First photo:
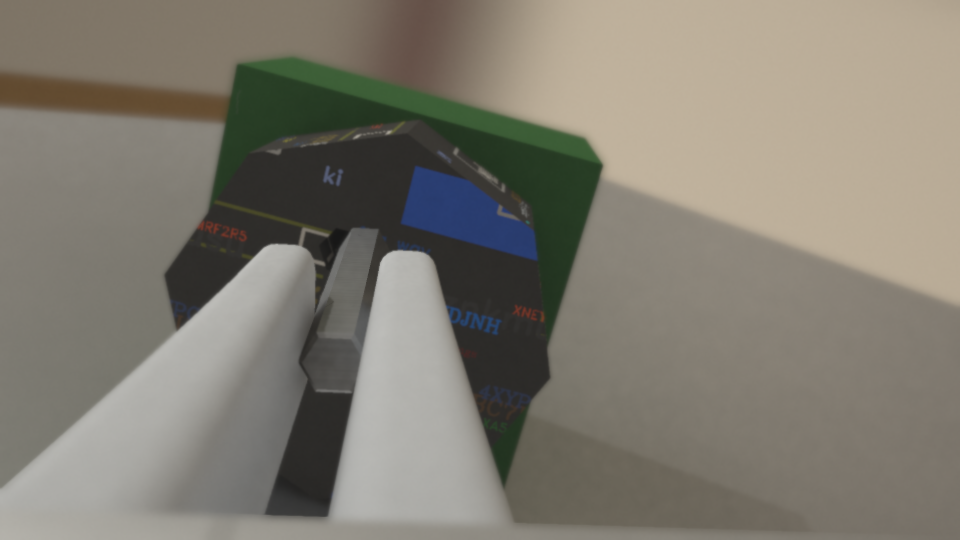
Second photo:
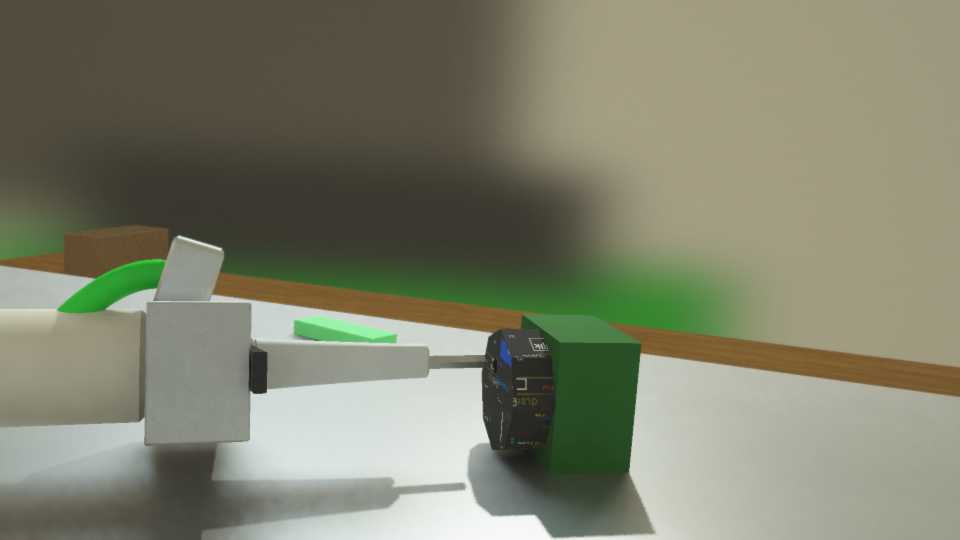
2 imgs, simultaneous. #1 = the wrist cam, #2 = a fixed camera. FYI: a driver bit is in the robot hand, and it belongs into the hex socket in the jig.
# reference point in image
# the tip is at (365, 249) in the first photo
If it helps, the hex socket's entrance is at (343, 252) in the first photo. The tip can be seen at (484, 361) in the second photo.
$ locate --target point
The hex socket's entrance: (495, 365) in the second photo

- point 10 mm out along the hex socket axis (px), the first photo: (331, 268)
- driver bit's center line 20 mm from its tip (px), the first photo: (354, 287)
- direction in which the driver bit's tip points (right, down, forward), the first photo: [-0.05, -0.28, 0.96]
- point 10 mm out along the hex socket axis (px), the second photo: (477, 365)
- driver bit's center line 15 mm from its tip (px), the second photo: (457, 361)
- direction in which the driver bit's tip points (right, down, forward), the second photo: [0.94, 0.01, 0.33]
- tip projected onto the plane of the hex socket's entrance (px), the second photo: (497, 361)
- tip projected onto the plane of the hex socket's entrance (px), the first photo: (372, 238)
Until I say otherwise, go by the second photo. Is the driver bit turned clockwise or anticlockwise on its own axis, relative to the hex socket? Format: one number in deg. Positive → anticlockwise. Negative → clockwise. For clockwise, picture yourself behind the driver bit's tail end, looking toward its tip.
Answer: +11.3
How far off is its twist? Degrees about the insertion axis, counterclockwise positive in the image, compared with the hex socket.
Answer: +11.3
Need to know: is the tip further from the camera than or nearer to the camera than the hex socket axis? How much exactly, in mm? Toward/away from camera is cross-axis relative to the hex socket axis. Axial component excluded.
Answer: nearer, 4.8 mm
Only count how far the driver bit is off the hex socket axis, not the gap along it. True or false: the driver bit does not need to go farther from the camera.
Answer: False
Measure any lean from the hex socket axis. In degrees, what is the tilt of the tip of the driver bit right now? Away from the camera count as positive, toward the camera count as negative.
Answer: +5.0°
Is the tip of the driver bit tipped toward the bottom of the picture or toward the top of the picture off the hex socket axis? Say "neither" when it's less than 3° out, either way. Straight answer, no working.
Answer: neither
